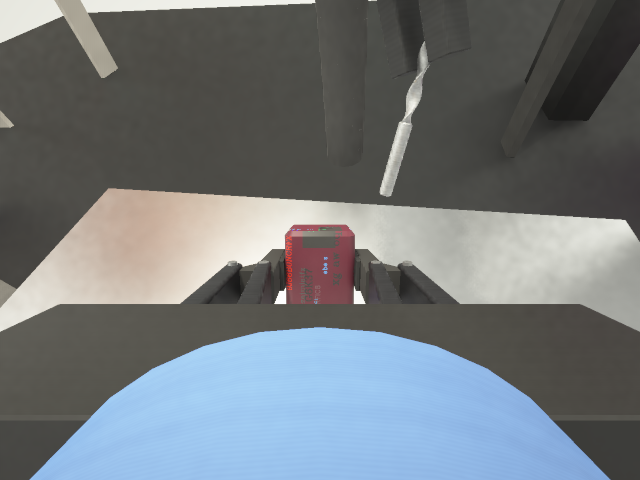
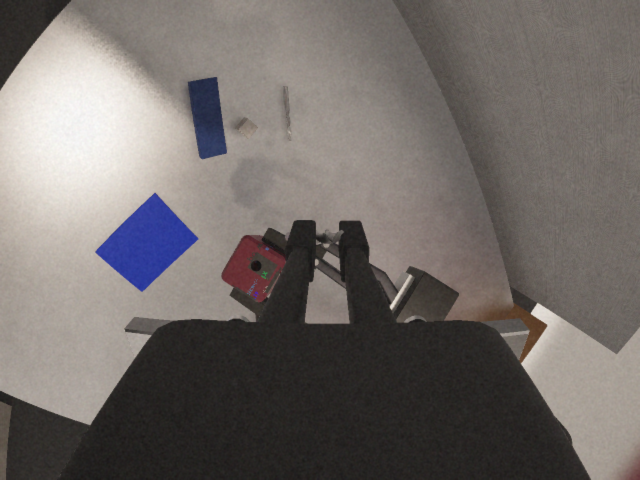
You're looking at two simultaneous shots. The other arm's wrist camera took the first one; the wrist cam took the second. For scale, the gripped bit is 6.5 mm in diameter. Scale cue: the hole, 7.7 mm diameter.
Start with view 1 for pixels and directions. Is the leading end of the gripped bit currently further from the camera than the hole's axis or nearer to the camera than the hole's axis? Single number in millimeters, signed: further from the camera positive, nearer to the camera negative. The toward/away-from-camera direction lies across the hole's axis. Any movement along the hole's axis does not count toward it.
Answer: -8

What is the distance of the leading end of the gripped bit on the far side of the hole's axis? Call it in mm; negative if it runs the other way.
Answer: -8

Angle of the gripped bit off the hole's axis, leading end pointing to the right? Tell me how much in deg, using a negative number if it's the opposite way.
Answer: -12

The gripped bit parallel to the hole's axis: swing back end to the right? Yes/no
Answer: no

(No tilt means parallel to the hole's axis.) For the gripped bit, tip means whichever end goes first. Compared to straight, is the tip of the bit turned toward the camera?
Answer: No

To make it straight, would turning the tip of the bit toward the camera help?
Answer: Yes
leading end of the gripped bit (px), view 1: (384, 194)
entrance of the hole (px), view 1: (326, 227)
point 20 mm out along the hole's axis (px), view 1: (326, 193)
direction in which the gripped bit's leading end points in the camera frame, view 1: [-0.18, 0.88, 0.45]
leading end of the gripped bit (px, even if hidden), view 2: (289, 236)
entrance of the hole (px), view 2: (256, 265)
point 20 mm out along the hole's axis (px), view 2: (249, 268)
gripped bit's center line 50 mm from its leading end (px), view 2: (314, 236)
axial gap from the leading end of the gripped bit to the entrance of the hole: 19 mm
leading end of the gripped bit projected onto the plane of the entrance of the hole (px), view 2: (293, 236)
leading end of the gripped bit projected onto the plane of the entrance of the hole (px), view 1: (383, 230)

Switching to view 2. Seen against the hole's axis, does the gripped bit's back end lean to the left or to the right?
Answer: right

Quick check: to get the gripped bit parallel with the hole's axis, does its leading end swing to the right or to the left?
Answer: right
